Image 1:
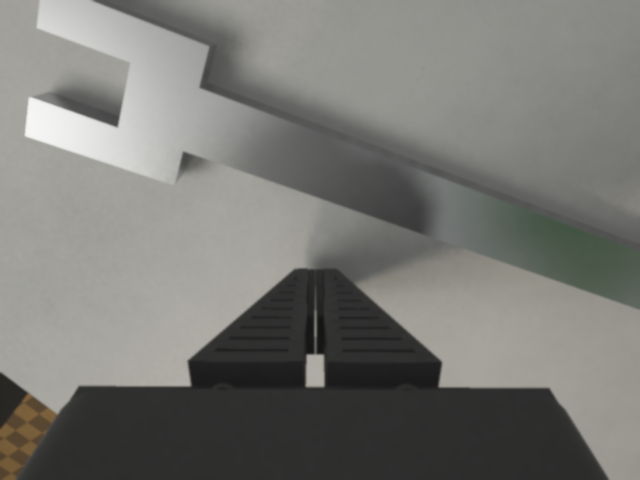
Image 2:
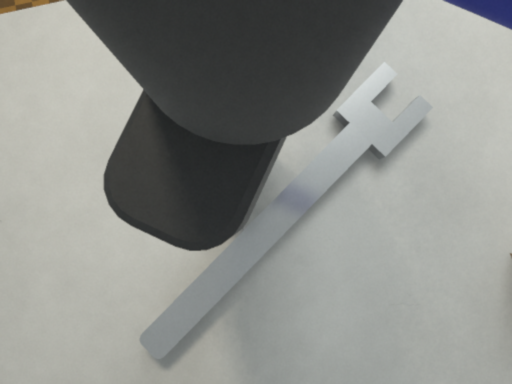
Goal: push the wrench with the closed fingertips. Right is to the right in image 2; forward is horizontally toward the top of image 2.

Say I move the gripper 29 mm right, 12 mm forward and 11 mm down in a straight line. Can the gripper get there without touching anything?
No.
